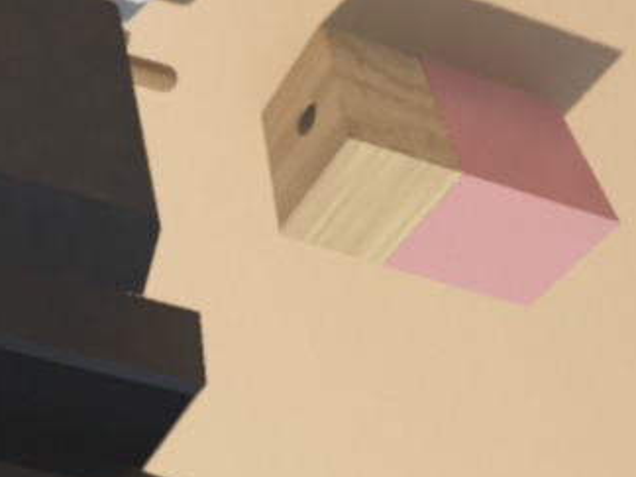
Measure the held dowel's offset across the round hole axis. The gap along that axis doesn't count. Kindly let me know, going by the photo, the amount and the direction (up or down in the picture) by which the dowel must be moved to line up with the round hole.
Up, 0.7 mm
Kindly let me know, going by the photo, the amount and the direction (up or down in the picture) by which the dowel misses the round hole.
Down, 0.7 mm
